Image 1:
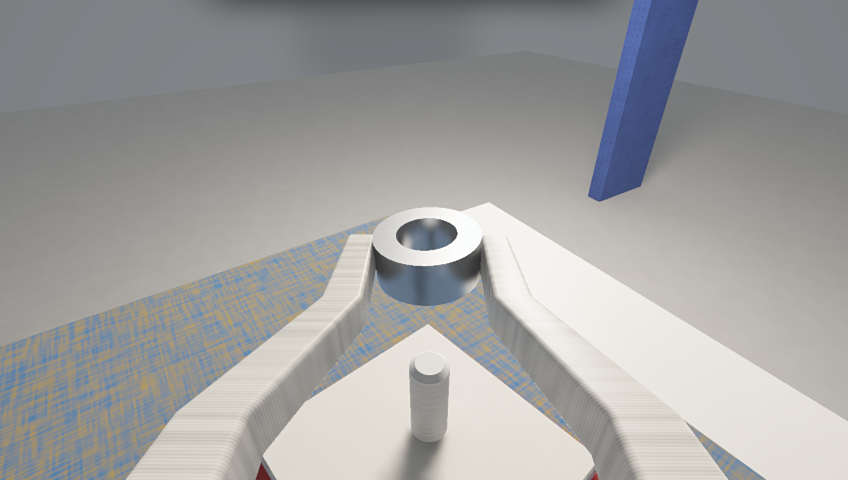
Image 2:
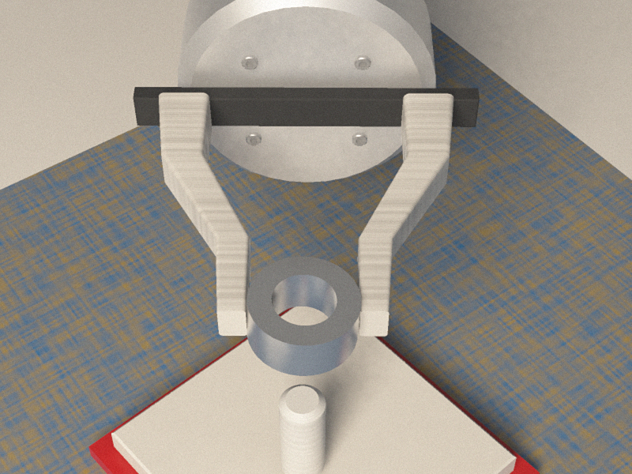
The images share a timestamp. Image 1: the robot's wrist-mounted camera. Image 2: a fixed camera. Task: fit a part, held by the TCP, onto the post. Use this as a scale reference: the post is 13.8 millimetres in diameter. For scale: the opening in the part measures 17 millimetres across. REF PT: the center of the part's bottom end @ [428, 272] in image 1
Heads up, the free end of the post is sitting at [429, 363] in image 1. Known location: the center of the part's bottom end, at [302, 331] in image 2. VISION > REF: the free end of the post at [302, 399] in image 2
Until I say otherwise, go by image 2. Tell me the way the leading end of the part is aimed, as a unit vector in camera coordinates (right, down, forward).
[-0.05, 0.67, 0.74]
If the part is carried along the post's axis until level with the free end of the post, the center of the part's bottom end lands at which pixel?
[303, 406]
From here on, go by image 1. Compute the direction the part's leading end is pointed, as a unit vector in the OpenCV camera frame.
[0.04, 0.83, 0.56]
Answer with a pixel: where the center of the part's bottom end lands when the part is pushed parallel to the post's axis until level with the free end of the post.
[428, 357]
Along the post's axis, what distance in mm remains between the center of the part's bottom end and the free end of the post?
36 mm
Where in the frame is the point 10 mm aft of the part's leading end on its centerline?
[427, 243]
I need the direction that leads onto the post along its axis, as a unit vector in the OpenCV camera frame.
[0.00, 0.83, 0.56]
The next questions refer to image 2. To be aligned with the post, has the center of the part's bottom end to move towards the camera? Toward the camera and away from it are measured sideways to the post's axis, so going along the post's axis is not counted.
no
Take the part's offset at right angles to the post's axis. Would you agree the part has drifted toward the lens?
Yes
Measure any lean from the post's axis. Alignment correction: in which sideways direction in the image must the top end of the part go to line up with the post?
Left
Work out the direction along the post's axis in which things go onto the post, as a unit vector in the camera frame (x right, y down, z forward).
[0.00, 0.67, 0.74]
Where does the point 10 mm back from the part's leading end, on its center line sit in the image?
[303, 307]
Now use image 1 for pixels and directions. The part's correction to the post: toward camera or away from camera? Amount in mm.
Toward camera, 2 mm.
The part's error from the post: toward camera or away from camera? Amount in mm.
Away from camera, 2 mm.
